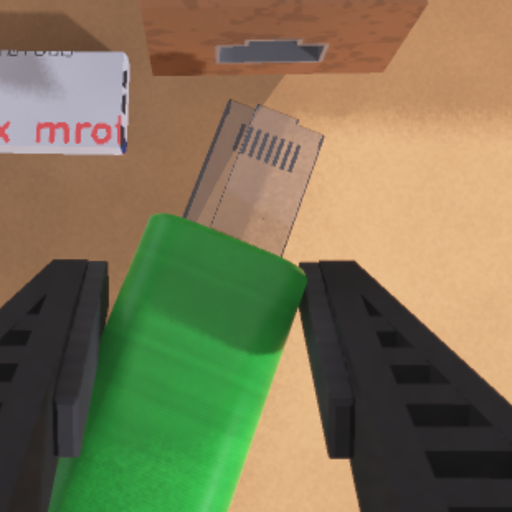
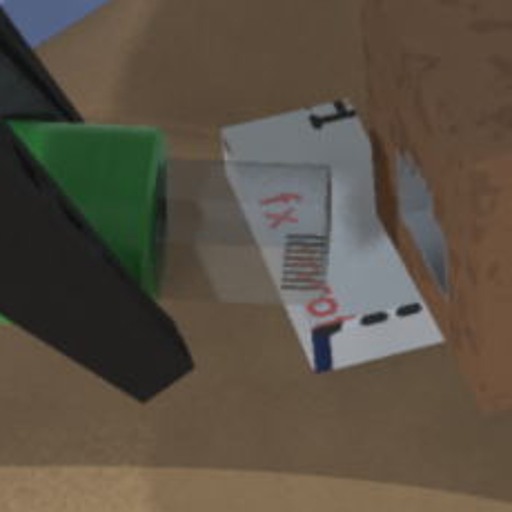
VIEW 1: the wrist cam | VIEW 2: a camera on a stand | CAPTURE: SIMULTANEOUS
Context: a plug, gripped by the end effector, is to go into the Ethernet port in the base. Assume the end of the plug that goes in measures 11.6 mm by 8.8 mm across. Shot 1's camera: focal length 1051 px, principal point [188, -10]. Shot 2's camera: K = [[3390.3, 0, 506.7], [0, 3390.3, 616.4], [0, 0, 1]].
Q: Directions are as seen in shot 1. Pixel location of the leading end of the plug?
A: [275, 123]

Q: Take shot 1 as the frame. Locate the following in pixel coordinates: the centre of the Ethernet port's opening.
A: [270, 53]

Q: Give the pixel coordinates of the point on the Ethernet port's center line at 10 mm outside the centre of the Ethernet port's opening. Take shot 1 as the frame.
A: [273, 135]

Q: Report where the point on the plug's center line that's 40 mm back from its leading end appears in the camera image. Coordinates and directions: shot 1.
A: [143, 475]

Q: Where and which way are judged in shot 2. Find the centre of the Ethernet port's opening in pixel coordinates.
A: [422, 225]

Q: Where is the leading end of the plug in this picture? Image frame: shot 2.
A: [327, 235]

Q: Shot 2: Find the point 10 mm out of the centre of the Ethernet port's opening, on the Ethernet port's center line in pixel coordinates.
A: [317, 254]

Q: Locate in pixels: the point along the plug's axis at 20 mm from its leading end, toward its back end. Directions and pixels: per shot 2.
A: [103, 225]

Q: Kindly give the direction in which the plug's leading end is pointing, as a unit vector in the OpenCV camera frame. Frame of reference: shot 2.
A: [1.00, 0.04, 0.00]

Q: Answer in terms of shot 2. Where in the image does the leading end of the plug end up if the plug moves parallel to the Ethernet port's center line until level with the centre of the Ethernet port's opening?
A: [421, 210]

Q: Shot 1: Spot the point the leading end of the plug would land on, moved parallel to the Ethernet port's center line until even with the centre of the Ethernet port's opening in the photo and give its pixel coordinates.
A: [272, 49]

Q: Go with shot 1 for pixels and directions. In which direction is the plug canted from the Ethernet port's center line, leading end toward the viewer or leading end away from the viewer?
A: away

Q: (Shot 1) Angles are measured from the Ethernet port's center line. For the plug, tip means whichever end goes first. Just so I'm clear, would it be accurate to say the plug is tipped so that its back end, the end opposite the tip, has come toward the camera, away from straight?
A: Yes

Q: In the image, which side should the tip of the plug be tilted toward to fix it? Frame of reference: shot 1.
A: Left

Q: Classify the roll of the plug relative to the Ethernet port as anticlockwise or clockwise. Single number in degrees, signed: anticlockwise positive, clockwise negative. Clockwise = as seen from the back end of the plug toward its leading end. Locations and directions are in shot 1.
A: 0.0

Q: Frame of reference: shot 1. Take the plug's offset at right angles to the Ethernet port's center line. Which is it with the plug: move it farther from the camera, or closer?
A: Move it farther from the camera, 1.9 mm.

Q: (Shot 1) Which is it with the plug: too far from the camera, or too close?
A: Too close to the camera, 1.9 mm.

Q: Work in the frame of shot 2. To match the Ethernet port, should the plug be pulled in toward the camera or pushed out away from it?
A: Pushed out

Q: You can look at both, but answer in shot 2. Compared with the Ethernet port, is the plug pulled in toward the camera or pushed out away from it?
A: Pulled in

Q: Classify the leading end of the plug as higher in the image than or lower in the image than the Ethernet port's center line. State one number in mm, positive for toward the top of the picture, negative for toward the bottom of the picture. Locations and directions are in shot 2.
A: 1.4
